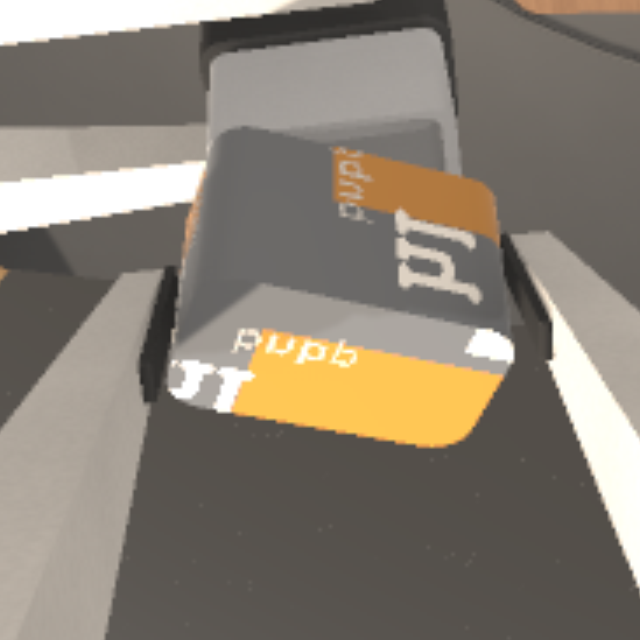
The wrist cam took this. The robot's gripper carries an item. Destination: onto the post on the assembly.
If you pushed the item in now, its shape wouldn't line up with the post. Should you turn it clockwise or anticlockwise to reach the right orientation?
Turn it anticlockwise.
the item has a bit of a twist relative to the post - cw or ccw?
cw
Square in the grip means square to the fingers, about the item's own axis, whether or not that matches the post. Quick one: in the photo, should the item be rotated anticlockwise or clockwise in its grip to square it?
It should be rotated anticlockwise in its grip.
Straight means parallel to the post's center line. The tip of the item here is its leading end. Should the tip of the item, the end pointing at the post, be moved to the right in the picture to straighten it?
No
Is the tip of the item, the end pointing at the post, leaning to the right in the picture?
Yes
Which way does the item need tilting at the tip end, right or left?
Left
